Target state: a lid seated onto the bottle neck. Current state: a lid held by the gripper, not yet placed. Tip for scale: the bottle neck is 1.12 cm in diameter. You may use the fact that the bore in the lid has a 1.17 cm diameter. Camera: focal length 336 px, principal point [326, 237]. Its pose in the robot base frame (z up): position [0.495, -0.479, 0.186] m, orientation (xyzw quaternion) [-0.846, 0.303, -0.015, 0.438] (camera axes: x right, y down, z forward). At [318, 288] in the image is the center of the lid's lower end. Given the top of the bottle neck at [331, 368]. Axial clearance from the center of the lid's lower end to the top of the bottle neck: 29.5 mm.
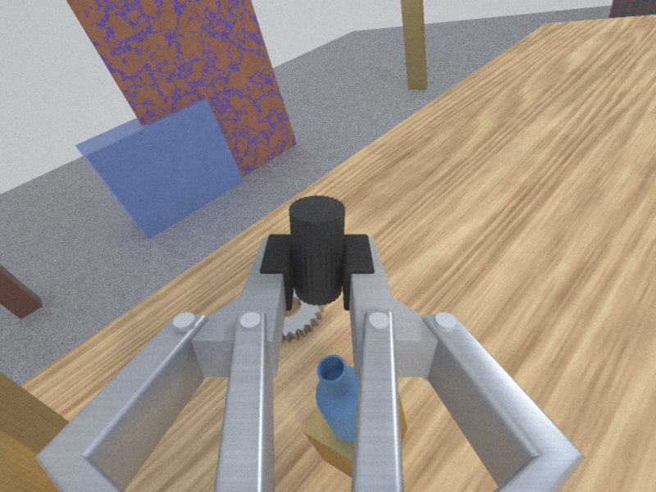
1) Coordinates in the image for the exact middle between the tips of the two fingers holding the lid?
[318, 254]

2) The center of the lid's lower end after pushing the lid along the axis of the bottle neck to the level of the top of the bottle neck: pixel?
[337, 338]

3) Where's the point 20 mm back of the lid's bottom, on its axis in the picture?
[317, 239]

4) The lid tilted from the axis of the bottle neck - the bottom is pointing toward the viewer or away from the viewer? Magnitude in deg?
toward, 1°

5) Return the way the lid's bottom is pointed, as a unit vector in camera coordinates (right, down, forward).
[0.00, 0.83, 0.56]

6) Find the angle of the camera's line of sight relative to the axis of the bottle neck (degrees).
32°

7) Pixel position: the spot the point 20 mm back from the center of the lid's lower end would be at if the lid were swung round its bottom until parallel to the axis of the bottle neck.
[301, 244]

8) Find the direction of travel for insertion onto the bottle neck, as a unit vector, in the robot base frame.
[0.00, 0.00, -1.00]

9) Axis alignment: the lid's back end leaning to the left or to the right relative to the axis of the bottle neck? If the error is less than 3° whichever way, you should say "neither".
right

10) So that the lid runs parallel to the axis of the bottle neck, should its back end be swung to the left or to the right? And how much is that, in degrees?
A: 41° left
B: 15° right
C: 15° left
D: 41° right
C

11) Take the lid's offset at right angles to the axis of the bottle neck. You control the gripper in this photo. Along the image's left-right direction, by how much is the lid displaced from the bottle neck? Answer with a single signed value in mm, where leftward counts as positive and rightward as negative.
-6.5 mm

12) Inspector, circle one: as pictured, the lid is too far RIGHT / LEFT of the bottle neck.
Right

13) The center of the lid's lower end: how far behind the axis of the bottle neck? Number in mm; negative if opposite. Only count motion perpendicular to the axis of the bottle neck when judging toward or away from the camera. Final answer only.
10.7

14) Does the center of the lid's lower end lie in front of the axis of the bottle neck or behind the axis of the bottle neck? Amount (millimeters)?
behind, 10.7 mm

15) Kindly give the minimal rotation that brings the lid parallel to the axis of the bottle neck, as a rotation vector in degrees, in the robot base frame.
[-3, -15, 0]

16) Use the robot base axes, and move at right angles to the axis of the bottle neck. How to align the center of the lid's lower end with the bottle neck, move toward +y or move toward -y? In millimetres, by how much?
-y, 8.9 mm

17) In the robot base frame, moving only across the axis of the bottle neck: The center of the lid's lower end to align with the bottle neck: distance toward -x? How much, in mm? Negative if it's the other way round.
8.9
